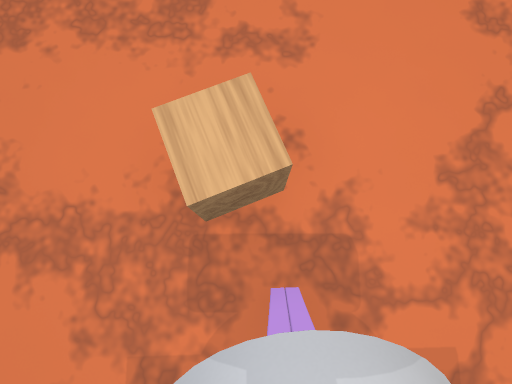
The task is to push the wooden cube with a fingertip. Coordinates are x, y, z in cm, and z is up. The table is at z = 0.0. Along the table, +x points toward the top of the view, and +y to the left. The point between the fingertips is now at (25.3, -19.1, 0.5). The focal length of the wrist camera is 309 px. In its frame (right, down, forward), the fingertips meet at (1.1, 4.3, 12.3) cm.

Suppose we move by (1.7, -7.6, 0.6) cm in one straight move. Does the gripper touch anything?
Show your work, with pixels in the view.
Path of the gripper's tip: (284, 300) to (480, 256)
Height above the table: 0.5 cm to 1.1 cm
Nothing is in the way.
Answer: No.

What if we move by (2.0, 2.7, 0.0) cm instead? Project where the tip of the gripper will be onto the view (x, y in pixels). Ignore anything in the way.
(218, 249)
